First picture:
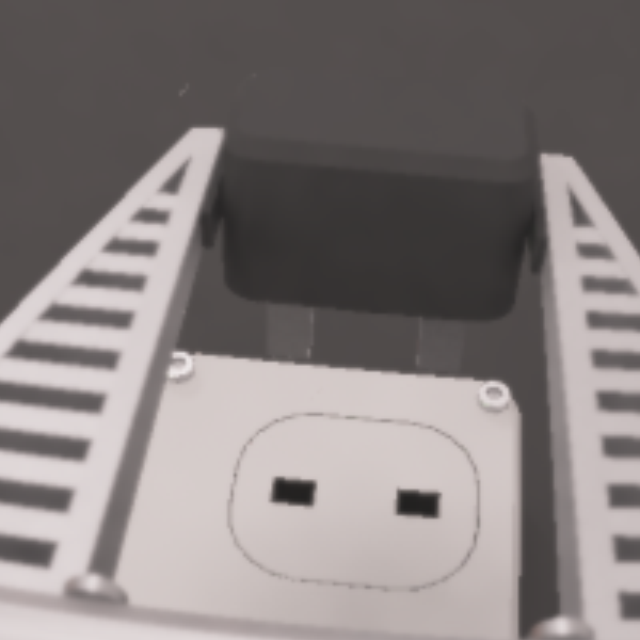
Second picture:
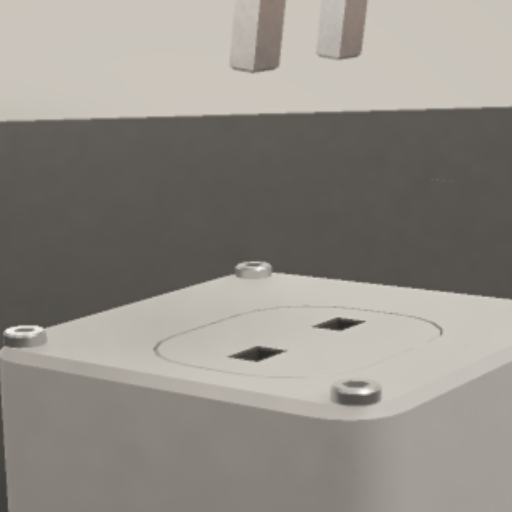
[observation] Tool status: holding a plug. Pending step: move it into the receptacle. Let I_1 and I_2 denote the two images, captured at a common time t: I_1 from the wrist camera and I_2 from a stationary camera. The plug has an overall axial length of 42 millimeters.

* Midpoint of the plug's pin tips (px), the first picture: (363, 357)
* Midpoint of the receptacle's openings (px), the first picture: (355, 498)
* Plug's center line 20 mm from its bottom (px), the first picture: (372, 251)
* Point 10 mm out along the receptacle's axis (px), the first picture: (357, 467)
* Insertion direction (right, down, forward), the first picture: [-0.03, 0.73, 0.69]
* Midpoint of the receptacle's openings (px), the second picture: (299, 338)
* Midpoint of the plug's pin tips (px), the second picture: (297, 63)
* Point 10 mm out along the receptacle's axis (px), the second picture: (299, 272)
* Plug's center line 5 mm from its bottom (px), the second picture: (301, 27)
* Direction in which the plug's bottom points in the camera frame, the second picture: [-0.07, 0.93, 0.36]
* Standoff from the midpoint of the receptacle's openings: 40 mm
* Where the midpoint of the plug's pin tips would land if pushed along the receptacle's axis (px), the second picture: (299, 338)
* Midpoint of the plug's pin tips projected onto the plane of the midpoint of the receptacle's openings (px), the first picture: (354, 498)
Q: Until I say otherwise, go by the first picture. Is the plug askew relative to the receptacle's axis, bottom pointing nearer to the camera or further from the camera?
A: Nearer
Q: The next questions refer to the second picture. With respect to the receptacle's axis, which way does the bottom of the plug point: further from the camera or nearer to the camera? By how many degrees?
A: 5° further
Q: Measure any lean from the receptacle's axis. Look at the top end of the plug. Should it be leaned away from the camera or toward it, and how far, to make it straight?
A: Away from the camera, 5 degrees
